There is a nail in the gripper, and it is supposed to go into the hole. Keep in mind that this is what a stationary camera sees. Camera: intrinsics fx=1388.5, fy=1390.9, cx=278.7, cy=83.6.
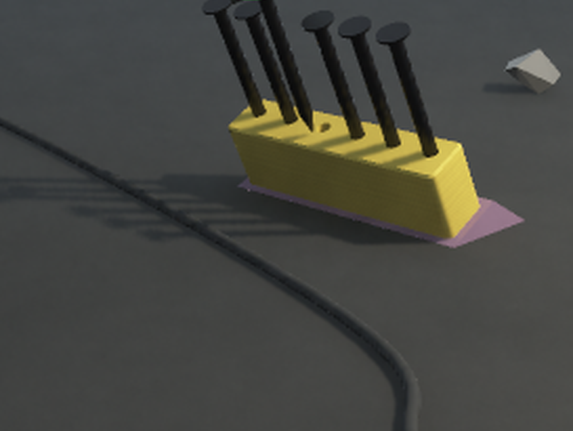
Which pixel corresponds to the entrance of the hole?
[323, 127]
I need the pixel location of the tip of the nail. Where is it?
[312, 131]
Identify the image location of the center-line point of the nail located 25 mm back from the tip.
[291, 71]
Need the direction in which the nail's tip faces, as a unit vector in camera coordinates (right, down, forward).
[0.31, 0.85, 0.42]
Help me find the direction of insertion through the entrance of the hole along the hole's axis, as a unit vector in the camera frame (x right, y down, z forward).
[0.30, 0.80, 0.51]
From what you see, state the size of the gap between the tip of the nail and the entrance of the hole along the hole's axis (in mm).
0.9
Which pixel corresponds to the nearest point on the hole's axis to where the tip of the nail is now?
[323, 125]
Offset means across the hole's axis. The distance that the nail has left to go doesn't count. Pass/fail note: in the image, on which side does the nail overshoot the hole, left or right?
Left
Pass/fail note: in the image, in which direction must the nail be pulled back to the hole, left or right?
Right
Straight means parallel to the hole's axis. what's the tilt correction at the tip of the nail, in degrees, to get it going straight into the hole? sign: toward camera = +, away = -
-6°
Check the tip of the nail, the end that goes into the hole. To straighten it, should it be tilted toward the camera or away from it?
Away from it
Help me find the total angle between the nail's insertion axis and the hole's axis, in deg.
6
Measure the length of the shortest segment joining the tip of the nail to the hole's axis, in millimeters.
4.5
